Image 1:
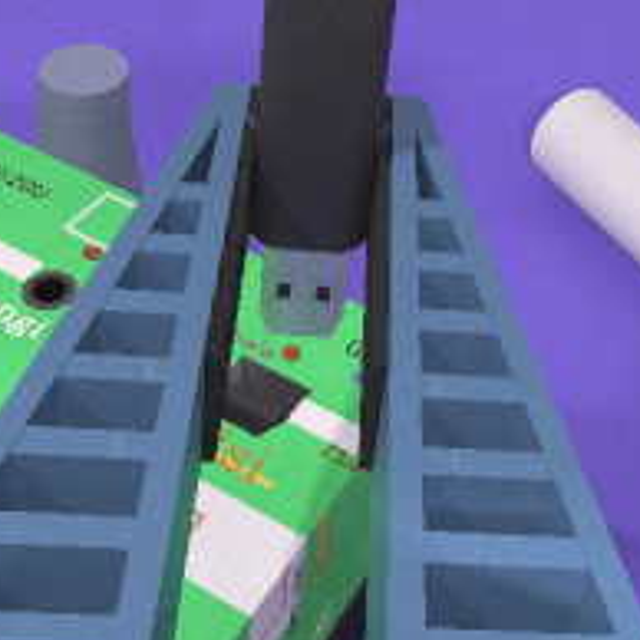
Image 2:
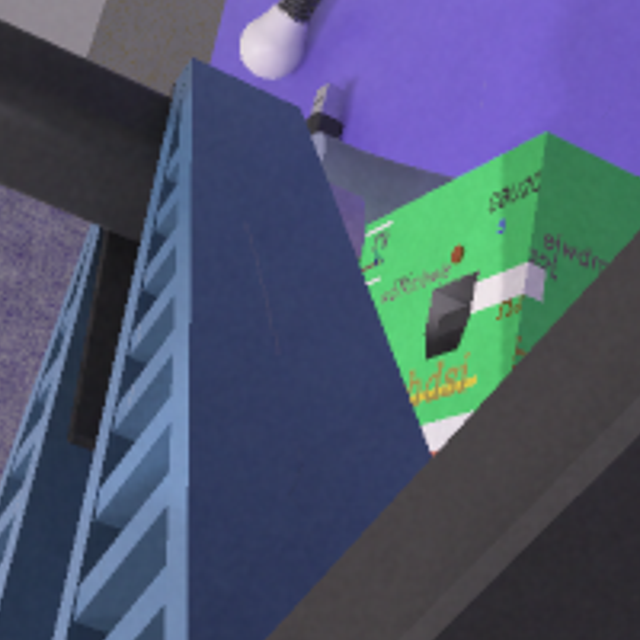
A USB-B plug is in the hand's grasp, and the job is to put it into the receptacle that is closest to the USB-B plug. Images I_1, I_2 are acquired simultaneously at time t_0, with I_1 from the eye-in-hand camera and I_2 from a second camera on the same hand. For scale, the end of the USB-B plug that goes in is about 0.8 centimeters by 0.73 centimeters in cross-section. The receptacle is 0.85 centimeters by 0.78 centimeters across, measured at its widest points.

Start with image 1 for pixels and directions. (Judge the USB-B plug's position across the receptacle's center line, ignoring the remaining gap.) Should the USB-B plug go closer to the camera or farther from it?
Farther

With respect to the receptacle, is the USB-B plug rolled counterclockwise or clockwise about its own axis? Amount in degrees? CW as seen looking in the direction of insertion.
Counterclockwise, 29 degrees

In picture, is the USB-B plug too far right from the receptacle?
Yes

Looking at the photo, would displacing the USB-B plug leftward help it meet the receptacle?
Yes

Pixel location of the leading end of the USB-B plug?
[301, 309]

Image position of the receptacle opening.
[254, 397]

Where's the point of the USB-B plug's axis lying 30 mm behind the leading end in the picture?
[326, 46]

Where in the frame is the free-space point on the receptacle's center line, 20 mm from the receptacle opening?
[265, 247]

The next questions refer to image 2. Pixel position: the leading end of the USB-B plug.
[345, 252]

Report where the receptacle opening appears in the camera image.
[448, 317]

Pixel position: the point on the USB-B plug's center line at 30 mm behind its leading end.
[56, 126]

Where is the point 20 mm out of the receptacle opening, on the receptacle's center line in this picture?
[277, 242]

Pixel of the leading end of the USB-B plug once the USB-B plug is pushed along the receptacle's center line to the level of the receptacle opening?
[472, 308]

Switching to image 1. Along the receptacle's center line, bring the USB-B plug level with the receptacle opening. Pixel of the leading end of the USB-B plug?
[291, 417]
